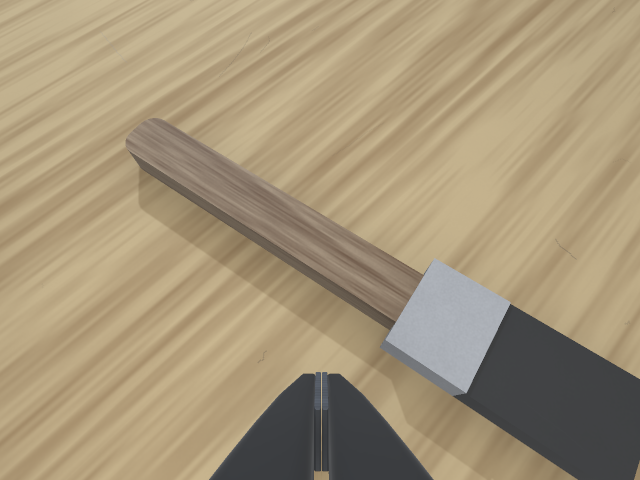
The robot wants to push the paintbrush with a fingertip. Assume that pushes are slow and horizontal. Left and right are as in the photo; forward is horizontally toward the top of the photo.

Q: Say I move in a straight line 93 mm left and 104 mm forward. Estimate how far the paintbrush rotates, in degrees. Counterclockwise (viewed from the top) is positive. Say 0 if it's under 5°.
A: 0

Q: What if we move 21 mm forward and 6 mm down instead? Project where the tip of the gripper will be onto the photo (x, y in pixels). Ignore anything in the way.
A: [321, 329]

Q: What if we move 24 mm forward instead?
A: [321, 316]
